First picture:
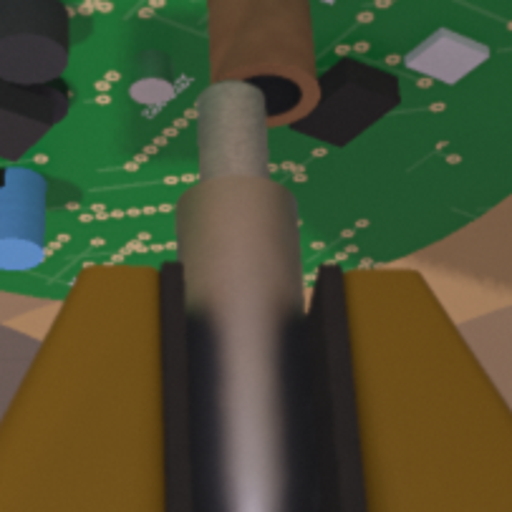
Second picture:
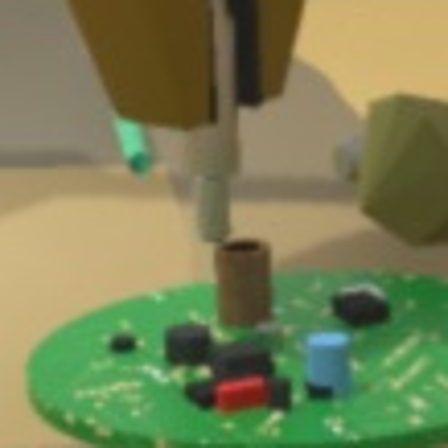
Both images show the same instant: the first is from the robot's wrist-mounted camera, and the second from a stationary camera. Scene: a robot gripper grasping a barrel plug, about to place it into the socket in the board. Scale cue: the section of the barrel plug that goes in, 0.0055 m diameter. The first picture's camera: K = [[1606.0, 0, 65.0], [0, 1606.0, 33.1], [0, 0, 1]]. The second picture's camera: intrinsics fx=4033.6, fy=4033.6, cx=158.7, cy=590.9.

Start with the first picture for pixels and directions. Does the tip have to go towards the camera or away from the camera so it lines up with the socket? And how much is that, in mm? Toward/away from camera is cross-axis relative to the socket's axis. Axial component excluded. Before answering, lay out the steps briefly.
The first picture: tip at (230, 93), socket at (264, 96)
The second picture: tip at (214, 239), socket at (241, 247)
Let g be the gap along the axis, d the offset away from the first picture's camera, and s the offset to the right in the first picture
s ≈ -2.8 mm
In the first picture it looks -0.4 mm out along the axis: 0.81 g + 0.58 d + 0.01 s = -0.4
In the second picture it looks -4.2 mm across the axis (right is positive): 0.86 d + 0.52 s = -4.2
Solving: g = 1.8 mm, d = -3.2 mm
Answer: away, 3.2 mm

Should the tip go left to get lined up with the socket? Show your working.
Tip at (230, 93), socket at (264, 96)
Gap along the axis ≈ 1.8 mm
Pushed straight in, it lands at (229, 75)
Its miss has a component of 33.9 px left
Scale that way ≈ 12.07 px/mm
Offset = 33.9 / 12.07 = 2.8 mm
Answer: no
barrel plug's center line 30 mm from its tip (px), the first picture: (247, 439)
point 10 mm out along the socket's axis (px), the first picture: (272, 197)
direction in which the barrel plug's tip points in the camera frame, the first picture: [0.02, -0.79, 0.61]
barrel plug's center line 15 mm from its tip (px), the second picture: (209, 146)
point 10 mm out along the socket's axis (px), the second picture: (238, 185)
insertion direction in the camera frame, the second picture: [0.06, 0.93, 0.37]
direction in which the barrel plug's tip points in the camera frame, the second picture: [0.06, 0.93, 0.37]
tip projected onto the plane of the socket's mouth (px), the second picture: (214, 250)
